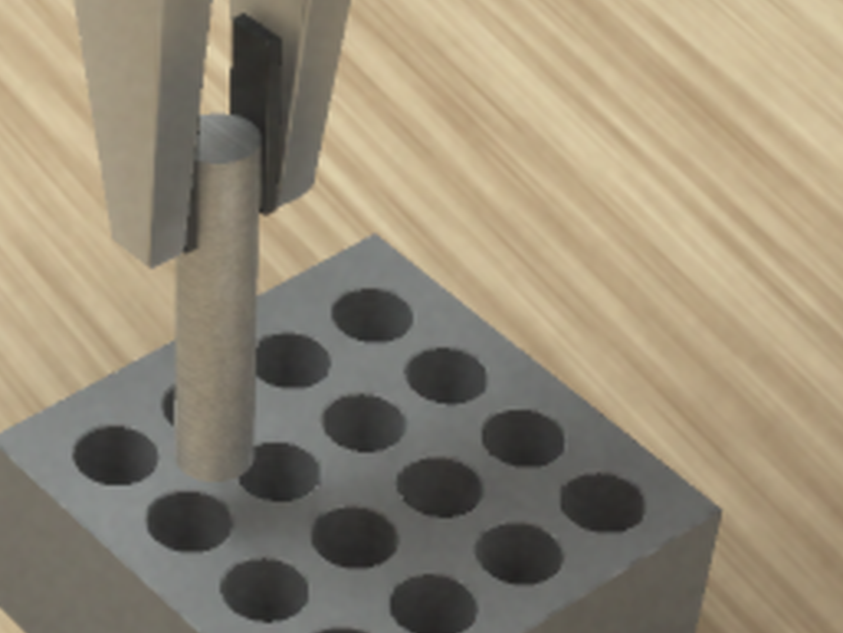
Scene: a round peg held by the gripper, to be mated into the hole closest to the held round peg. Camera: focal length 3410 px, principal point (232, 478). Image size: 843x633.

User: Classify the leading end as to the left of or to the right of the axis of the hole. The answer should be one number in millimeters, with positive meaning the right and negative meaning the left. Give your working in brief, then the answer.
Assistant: Leading end at (214, 456), hole at (189, 520)
Gap along the axis ≈ 11.6 mm
Pushed straight in, it lands at (210, 511)
Its miss has a component of 20.3 px to the right
Scale that way ≈ 6.74 px/mm
Offset = 20.3 / 6.74 = 3.0 mm
Answer: 3.0

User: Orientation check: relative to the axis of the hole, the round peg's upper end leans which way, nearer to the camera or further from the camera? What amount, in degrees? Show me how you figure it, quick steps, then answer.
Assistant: Leading end at (214, 456)
50 mm back along its center line: (217, 178)
If it were straight, that would be at (231, 195)
The difference has a component of 16.4 px further from the camera
At about 4.77 px/mm, that's 16.4 / 4.77 = 3.4 mm
Its upper end leans asin(3.4 / 50) = 4° that way, so its leading end points nearer to the camera
Answer: further, 4°

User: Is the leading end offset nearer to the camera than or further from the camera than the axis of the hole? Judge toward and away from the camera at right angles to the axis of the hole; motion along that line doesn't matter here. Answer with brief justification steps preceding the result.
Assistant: Leading end at (214, 456), hole at (189, 520)
Gap along the axis ≈ 11.6 mm
Pushed straight in, it lands at (210, 511)
Its miss has a component of 10.3 px further from the camera
Scale that way ≈ 4.84 px/mm
Offset = 10.3 / 4.84 = 2.1 mm
Answer: further
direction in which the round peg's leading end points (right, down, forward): [-0.01, 0.75, 0.66]
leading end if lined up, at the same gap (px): (193, 465)
